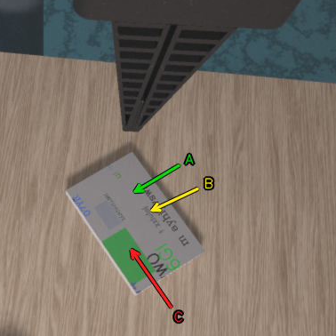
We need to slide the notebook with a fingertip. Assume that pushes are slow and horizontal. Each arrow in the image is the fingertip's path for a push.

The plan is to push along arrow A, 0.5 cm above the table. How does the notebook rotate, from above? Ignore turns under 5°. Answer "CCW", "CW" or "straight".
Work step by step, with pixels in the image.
The push goes from [178, 165] to [135, 191].
In the image, it goes mostly left.
The center of mass is at [133, 221].
The push's line passes above the center of mass.
Pushing left, above the center of mass, turns it counterclockwise.
Answer: CCW
